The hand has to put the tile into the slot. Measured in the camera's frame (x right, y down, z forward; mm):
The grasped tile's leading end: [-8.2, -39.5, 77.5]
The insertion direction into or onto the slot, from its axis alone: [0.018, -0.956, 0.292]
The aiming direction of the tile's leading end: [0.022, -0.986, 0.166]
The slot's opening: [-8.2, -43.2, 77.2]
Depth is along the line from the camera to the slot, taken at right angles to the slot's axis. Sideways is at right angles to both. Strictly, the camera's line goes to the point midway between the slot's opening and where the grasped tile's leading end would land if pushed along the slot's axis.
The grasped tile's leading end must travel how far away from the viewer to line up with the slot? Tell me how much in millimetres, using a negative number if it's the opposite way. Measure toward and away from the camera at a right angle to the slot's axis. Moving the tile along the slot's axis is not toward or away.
-1
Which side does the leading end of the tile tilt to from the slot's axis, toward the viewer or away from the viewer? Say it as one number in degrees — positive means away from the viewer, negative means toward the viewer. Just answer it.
-7
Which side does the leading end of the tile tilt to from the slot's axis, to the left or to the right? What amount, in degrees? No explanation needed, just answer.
left, 1 degree
